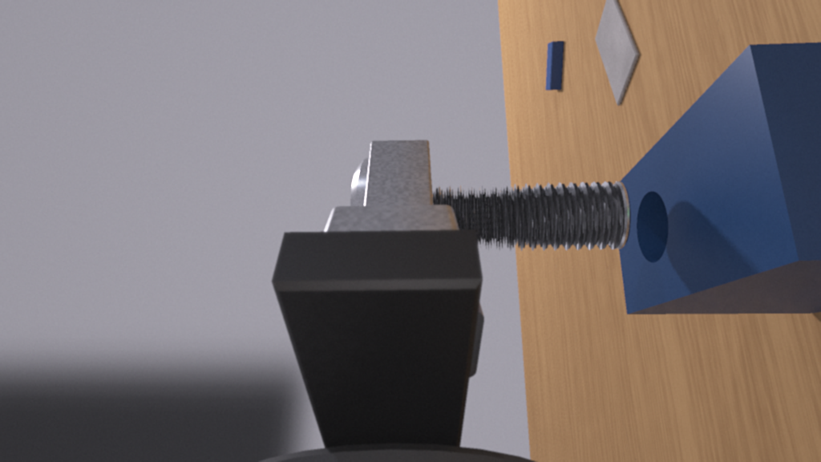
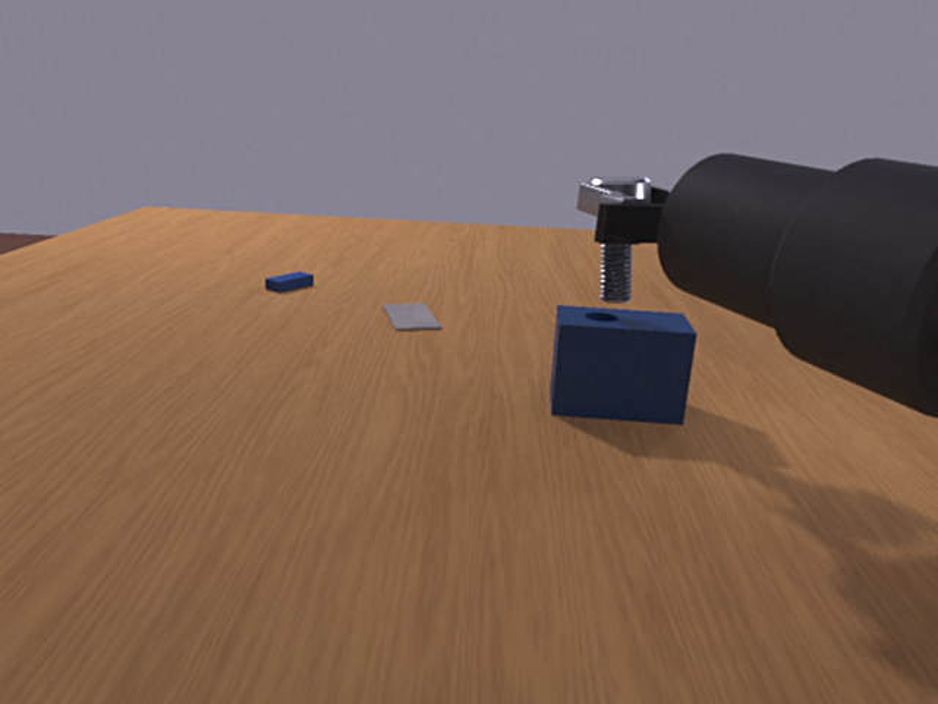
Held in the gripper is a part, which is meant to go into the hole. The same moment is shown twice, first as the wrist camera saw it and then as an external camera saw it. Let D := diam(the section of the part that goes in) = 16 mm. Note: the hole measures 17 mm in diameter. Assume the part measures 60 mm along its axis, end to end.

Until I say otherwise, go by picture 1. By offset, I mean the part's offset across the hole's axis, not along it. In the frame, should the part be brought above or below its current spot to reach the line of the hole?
Below
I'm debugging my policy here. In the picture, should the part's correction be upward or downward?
Downward
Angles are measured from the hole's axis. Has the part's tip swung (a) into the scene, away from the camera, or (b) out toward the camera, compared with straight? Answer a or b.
b
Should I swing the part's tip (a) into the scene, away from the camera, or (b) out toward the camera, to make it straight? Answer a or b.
a
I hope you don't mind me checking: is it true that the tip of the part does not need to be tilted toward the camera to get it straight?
Yes
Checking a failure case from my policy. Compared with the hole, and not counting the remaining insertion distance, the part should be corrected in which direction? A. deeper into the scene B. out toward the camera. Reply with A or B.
A
